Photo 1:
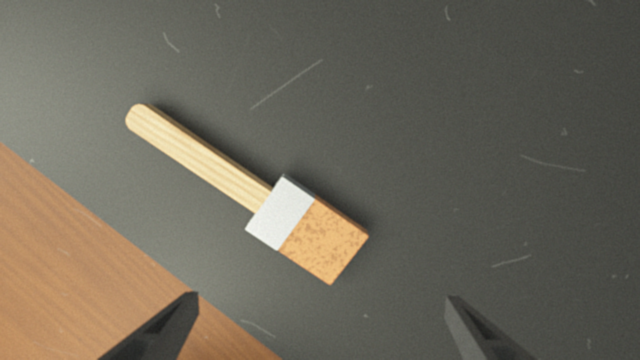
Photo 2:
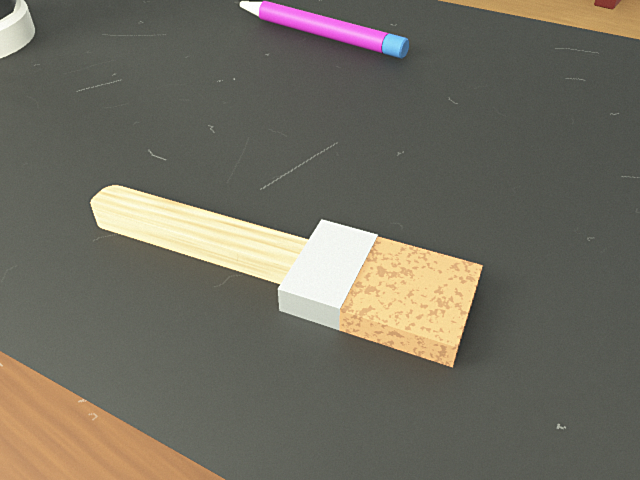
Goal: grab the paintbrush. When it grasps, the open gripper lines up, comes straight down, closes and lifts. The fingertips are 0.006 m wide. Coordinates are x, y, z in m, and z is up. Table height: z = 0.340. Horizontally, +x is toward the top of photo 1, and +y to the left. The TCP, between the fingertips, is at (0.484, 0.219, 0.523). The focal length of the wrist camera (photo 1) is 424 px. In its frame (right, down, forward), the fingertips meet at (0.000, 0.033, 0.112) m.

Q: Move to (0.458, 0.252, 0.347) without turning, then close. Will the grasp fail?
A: Yes

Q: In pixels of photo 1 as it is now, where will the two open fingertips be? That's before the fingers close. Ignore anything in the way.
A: (227, 205) and (322, 207)

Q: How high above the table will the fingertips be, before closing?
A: 0.007 m
